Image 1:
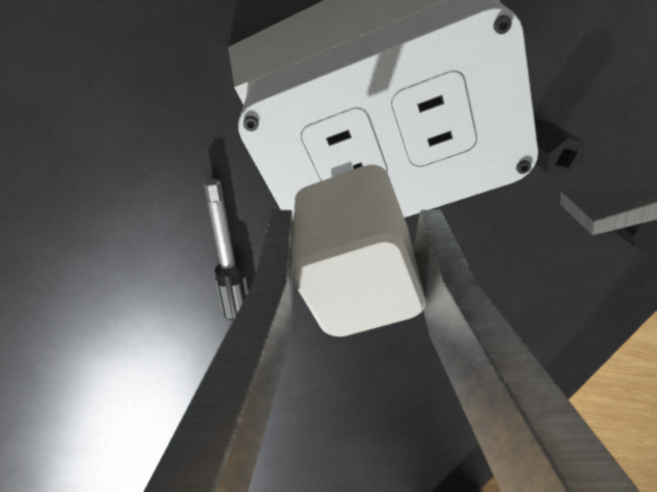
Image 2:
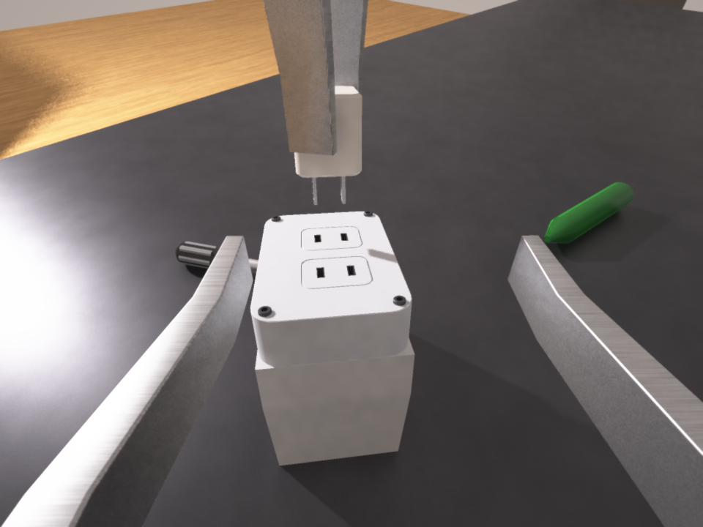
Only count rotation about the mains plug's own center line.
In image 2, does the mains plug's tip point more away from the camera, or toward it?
Away
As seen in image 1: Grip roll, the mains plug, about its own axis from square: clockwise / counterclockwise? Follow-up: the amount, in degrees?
Counterclockwise, 22.2°
